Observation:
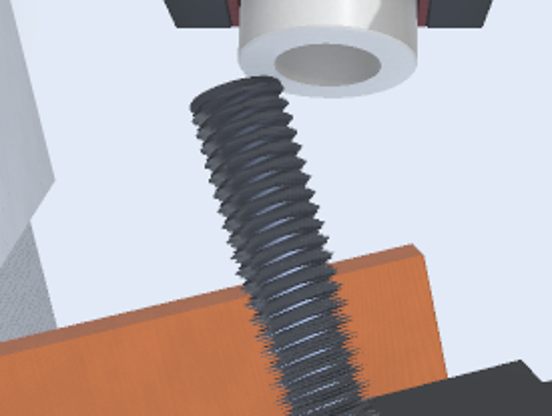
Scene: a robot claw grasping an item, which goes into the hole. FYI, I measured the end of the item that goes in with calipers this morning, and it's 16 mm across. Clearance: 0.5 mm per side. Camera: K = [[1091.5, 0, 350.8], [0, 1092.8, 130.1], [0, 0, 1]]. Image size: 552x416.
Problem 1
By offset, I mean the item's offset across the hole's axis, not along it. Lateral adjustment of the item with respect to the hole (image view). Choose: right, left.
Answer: Right
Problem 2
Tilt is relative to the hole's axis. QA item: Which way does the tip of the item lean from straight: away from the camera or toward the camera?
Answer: The tip leans 6° toward the camera.
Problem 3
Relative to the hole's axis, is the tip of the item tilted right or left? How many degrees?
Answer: Left, 18°
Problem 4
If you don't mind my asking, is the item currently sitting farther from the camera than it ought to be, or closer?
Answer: farther
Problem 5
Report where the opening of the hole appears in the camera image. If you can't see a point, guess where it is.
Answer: [327, 65]
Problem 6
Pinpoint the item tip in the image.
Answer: [234, 92]
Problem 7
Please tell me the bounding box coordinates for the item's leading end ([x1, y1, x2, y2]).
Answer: [191, 75, 277, 109]
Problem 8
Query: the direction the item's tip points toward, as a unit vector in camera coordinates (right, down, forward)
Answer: [-0.29, -0.93, 0.20]
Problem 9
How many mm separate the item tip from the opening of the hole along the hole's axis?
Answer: 2.7 mm
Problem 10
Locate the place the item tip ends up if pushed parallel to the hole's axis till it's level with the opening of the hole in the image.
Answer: [235, 77]
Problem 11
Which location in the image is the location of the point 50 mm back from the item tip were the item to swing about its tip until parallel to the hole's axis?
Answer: [218, 410]
